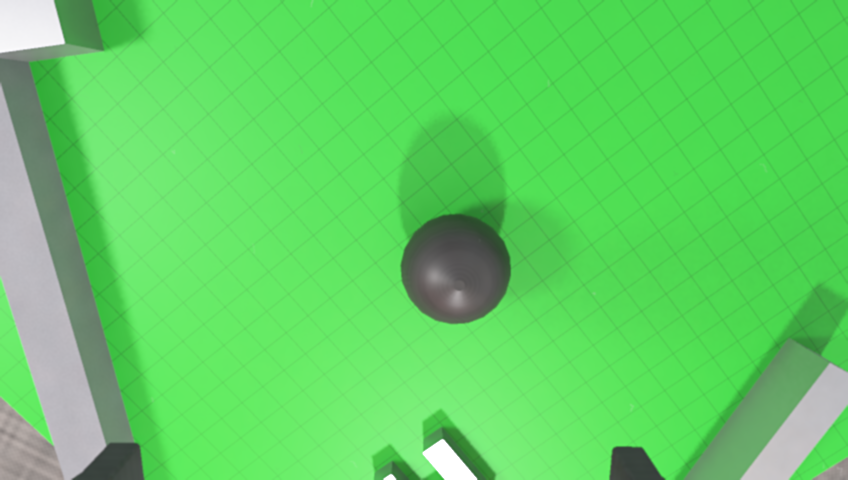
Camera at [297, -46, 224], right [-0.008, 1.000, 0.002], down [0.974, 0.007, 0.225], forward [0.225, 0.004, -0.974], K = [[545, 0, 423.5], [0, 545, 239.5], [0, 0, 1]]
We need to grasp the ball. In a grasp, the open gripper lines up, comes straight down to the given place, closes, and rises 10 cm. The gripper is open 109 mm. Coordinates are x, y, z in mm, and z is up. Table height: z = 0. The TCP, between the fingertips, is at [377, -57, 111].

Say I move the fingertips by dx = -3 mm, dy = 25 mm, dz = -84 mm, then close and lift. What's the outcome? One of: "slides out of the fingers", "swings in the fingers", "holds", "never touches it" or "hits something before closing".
slides out of the fingers

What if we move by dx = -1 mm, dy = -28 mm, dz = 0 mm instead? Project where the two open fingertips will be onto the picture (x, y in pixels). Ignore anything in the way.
[24, 455] and [492, 459]

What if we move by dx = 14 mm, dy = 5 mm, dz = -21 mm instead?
[206, 459] and [598, 462]
